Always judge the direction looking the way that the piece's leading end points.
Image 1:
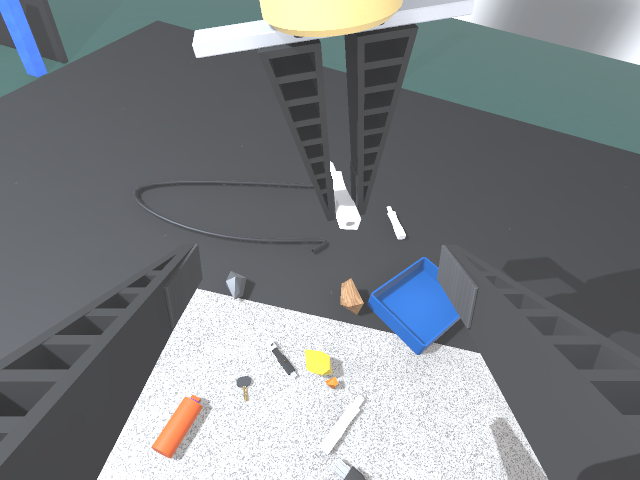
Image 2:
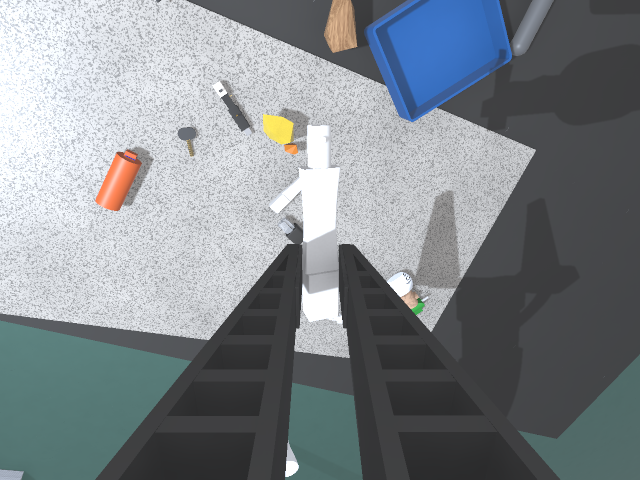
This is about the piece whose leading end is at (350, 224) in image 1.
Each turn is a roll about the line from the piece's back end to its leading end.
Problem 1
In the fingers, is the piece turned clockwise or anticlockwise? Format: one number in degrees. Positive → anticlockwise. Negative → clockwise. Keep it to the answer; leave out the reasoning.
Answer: +18
